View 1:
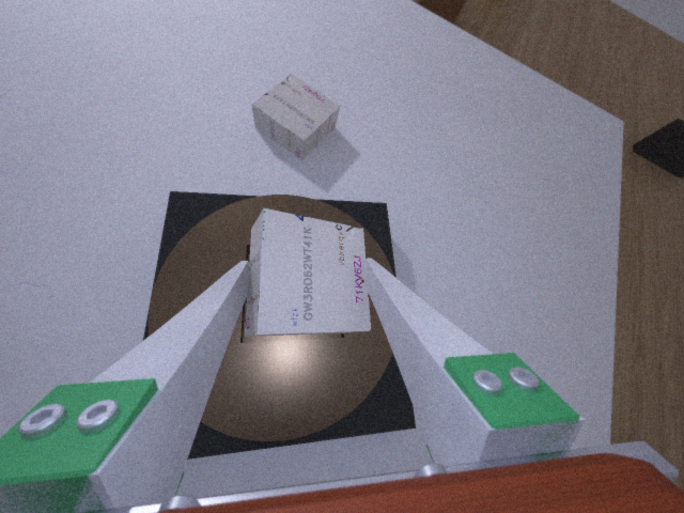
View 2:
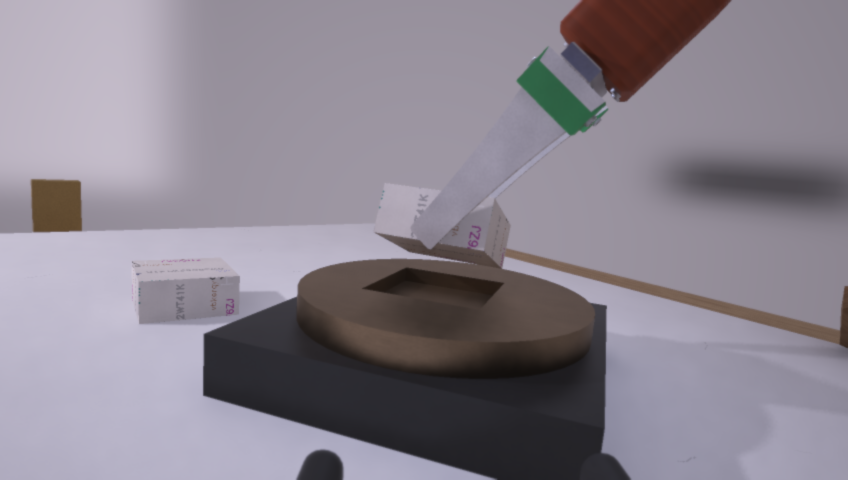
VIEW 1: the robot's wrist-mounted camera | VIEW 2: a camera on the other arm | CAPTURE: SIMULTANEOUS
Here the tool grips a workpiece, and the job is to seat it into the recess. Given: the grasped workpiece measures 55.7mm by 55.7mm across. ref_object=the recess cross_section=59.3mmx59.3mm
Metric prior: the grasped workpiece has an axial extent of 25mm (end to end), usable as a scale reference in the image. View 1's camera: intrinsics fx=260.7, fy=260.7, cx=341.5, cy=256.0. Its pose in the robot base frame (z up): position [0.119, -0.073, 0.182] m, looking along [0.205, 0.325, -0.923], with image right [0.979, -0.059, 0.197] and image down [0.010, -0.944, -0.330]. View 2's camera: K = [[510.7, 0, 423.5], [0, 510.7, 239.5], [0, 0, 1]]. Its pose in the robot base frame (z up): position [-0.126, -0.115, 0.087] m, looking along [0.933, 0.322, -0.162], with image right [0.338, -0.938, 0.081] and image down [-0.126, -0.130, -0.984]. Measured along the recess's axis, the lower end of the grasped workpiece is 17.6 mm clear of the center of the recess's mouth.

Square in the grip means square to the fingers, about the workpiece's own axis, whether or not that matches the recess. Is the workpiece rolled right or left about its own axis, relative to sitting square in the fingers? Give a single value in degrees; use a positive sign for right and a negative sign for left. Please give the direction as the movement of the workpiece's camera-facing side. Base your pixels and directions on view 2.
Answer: -1
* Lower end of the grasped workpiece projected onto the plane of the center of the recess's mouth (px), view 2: [438, 284]
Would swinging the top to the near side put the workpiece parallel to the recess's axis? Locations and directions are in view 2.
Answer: Yes
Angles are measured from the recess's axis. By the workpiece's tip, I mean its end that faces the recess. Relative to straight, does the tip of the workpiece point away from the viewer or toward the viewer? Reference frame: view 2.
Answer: toward
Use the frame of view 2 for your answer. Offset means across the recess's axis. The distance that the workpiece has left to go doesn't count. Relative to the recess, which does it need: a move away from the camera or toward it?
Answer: toward
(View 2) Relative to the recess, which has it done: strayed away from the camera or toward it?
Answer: away
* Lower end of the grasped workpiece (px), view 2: [441, 251]
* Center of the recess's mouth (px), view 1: [294, 289]
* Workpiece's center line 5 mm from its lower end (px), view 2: [443, 242]
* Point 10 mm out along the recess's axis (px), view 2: [439, 266]
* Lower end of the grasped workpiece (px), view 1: [300, 282]
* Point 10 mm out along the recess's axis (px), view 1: [294, 286]
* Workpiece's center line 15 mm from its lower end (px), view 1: [311, 276]
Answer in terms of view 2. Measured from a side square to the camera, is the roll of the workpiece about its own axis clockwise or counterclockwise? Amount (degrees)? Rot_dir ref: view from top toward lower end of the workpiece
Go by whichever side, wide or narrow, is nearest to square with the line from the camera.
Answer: 17 degrees clockwise
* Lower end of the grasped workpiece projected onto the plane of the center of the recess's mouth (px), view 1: [298, 289]
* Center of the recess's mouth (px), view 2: [437, 285]
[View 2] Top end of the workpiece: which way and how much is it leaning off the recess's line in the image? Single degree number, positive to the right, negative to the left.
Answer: 7°
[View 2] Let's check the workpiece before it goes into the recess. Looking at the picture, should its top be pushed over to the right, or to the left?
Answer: Left
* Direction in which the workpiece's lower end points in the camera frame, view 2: [-0.21, 0.97, -0.14]
